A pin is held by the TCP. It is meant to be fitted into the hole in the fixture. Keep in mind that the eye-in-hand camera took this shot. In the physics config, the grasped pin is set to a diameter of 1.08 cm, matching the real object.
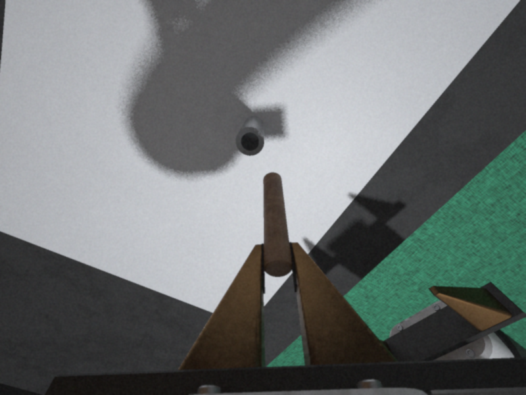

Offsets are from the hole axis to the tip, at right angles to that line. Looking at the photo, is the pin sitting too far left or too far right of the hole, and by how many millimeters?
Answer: Too far right, 14 mm
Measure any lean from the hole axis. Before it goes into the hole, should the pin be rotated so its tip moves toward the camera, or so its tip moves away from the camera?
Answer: It should be rotated so its tip moves away from the camera.
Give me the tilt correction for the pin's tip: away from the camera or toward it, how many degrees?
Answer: Away from the camera, 14°
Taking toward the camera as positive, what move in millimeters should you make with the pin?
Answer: 18 mm
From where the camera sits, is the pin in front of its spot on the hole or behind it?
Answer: behind
